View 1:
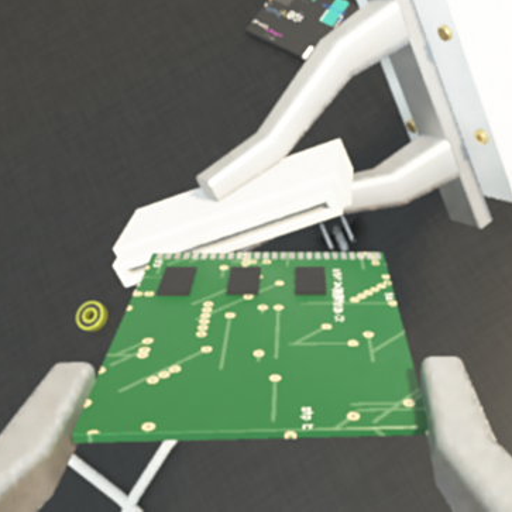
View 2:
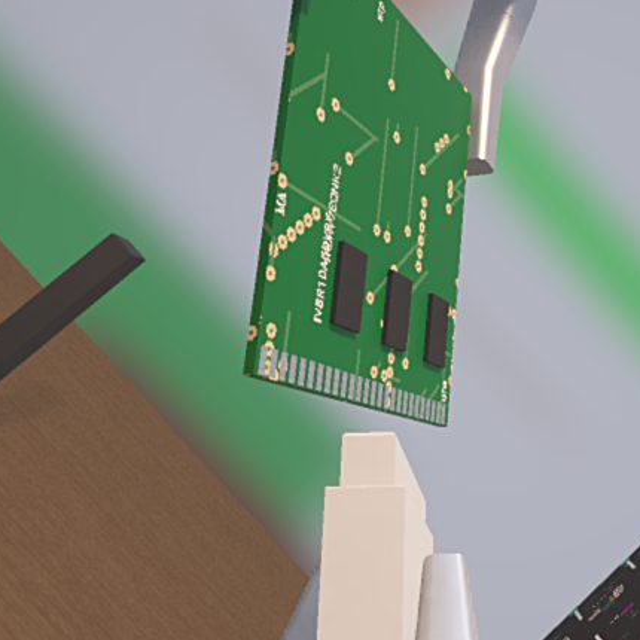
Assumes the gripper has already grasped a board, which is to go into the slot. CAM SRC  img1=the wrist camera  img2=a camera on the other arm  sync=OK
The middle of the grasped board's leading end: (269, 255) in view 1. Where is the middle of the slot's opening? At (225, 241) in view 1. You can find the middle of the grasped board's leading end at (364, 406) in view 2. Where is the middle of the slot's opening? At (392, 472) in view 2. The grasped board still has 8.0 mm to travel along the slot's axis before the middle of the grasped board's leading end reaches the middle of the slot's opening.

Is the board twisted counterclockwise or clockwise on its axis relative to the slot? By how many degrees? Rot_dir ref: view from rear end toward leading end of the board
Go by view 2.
23.5° clockwise
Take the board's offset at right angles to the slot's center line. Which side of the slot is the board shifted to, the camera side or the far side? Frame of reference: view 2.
The camera side, 11 mm.
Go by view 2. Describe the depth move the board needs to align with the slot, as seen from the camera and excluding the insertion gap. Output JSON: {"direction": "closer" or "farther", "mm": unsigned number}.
{"direction": "farther", "mm": 11}
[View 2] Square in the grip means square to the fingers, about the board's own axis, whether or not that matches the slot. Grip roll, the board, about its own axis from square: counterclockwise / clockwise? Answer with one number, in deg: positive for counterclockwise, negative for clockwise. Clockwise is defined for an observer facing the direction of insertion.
-2.2
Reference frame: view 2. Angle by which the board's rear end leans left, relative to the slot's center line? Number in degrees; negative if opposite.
-3.4
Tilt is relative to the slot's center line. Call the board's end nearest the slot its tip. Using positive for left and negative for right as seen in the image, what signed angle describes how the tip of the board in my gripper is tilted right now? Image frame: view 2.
3.4°
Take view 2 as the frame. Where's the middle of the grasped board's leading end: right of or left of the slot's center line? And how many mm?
5 mm left
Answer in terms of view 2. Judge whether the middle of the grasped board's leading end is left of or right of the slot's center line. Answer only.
Left
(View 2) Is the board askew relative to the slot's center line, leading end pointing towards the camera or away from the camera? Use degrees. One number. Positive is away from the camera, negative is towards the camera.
8.0
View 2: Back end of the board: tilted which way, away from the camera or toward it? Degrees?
Toward the camera, 8.0°
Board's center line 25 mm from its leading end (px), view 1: (265, 306)
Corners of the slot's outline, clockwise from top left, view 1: (126, 271), (324, 203), (327, 210), (130, 277)
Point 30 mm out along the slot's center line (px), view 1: (199, 314)
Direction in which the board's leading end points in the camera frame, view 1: [-0.09, -0.26, 0.96]
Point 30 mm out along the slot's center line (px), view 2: (397, 299)
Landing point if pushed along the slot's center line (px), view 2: (362, 459)
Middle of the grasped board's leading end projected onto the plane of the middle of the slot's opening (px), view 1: (273, 238)
